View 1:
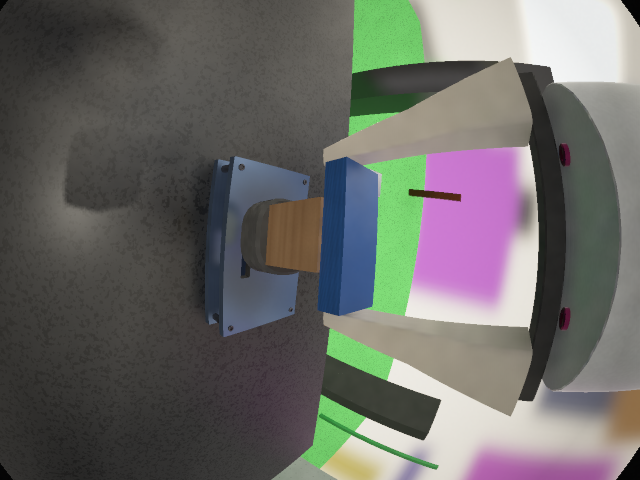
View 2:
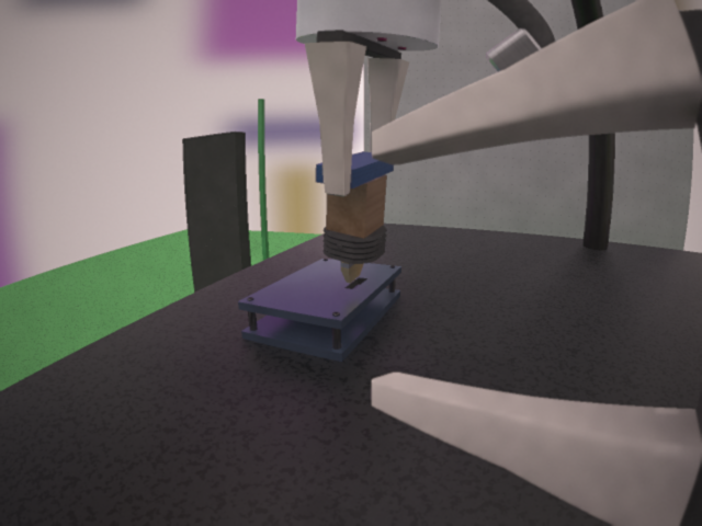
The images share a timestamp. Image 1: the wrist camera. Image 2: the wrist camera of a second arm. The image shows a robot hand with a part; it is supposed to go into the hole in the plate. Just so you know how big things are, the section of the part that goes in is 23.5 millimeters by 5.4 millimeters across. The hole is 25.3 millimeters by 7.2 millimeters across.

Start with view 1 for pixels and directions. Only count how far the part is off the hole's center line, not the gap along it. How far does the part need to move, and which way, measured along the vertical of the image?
13.2 mm toward the bottom
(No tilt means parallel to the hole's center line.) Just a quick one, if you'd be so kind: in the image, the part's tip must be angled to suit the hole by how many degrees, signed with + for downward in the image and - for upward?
-7°
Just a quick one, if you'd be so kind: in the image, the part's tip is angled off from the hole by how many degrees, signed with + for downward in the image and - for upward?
+7°
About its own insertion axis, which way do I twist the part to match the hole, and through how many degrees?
Counterclockwise, through 5 degrees.
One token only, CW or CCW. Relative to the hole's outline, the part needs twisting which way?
CCW
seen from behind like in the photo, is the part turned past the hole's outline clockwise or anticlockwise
clockwise
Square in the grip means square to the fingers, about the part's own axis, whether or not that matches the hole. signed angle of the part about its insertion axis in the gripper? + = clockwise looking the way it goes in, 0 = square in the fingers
+5°
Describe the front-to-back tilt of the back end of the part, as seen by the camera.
Leaning toward the camera
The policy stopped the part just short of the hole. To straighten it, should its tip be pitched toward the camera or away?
Its tip should be pitched toward the camera.
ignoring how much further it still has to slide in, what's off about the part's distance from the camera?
it's too close
